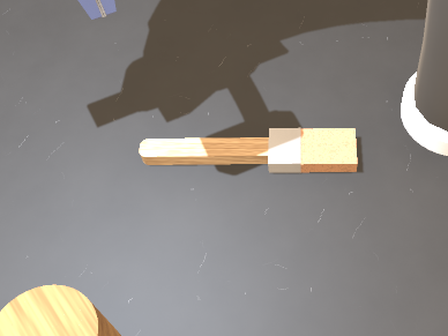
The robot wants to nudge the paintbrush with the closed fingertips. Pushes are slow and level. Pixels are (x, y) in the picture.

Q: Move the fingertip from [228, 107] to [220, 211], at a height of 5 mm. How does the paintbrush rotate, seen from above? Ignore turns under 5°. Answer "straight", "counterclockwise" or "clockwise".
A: counterclockwise
